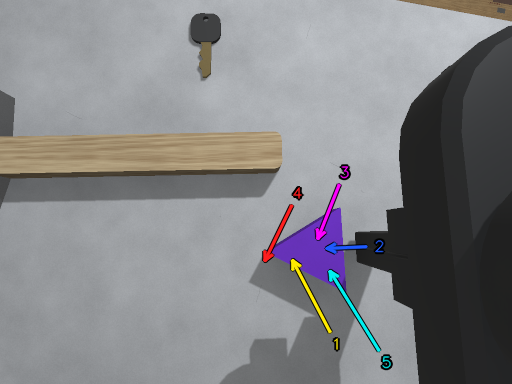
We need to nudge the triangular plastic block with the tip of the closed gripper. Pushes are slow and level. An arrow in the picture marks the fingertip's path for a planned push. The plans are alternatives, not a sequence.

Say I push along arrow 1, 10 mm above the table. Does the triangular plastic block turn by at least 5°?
Yes.

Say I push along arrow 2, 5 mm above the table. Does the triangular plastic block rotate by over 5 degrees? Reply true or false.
false
